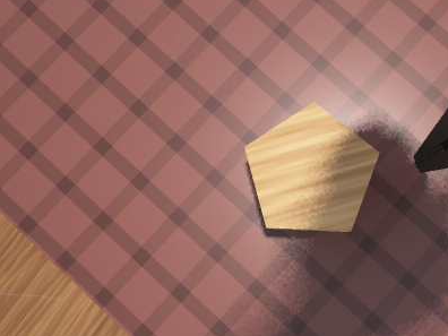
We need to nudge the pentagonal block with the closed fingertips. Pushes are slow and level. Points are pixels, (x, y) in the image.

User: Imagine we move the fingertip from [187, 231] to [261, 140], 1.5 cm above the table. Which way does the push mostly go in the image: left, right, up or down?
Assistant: up

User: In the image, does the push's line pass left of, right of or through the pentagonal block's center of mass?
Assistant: Left of it

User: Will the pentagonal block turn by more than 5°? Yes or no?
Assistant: Yes
